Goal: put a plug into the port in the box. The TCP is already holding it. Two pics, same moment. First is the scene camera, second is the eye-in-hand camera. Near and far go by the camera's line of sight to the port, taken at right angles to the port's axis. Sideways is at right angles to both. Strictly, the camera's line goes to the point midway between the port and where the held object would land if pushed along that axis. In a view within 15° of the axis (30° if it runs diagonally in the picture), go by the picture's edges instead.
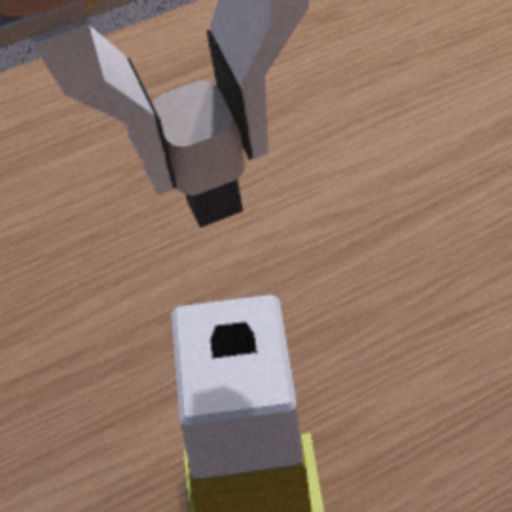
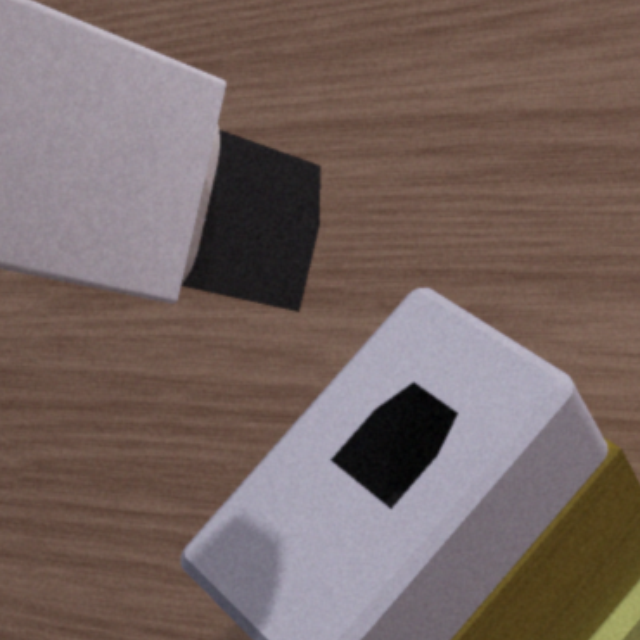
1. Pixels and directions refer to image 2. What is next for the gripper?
Swing the plug's rear end 25° to the right and 4° further from the camera, pivoting on its tip. Roll it 16° clockwise, as seen from its rear end. Shift the plug 4.5 mm to the left and 0.9 mm nearer to the camera. Then push it straight in.
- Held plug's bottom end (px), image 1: (210,197)
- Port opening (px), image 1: (232,339)
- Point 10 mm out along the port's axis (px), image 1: (228,310)
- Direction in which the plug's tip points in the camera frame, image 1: [-0.06, 0.39, 0.92]
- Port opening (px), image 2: (398,440)
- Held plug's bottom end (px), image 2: (277,232)
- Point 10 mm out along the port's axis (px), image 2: (368,406)
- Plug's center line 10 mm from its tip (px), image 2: (206,212)
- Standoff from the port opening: 42.6 mm
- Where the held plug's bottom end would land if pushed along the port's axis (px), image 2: (421,414)
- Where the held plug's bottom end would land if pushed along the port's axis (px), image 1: (231,329)
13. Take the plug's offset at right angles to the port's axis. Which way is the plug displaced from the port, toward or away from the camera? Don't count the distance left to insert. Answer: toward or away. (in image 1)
away
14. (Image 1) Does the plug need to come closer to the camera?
Yes.
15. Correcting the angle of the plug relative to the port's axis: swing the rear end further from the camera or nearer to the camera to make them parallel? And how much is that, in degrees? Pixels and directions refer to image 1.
25° further
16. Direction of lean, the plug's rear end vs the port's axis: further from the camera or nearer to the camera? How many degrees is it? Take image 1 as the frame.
25° nearer
